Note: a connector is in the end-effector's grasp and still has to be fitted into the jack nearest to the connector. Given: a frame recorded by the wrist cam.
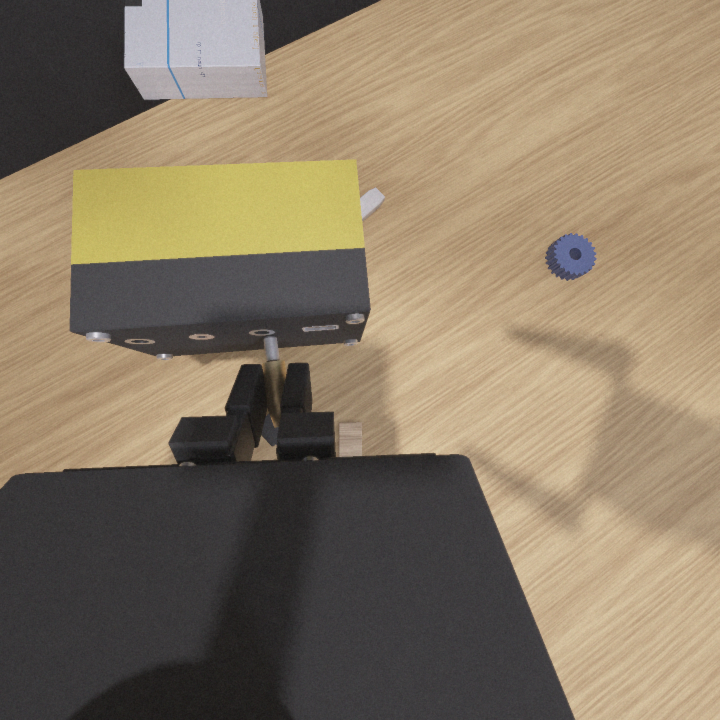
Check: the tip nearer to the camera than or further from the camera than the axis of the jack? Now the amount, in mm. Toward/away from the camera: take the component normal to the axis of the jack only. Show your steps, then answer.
Tip at (269, 336), jack at (261, 332)
Gap along the axis ≈ 0.3 mm
Pushed straight in, it lands at (269, 336)
Its miss has a component of 3.8 px further from the camera
Scale that way ≈ 0.55 px/mm
Offset = 3.8 / 0.55 = 6.9 mm
So: Further, 6.9 mm
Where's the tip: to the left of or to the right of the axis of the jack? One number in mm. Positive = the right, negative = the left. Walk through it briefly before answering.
Tip at (269, 336), jack at (261, 332)
Gap along the axis ≈ 0.3 mm
Pushed straight in, it lands at (269, 336)
Its miss has a component of 7.7 px to the right
Scale that way ≈ 2.53 px/mm
Offset = 7.7 / 2.53 = 3.0 mm
So: 3.0
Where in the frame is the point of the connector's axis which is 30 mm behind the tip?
(279, 407)
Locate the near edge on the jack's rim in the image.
(261, 330)
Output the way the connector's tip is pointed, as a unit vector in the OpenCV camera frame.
[-0.16, -0.98, 0.09]
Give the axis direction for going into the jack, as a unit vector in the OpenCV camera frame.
[-0.09, -0.99, 0.13]
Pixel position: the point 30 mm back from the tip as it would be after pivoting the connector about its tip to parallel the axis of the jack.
(273, 408)
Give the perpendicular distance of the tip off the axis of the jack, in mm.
7.5 mm
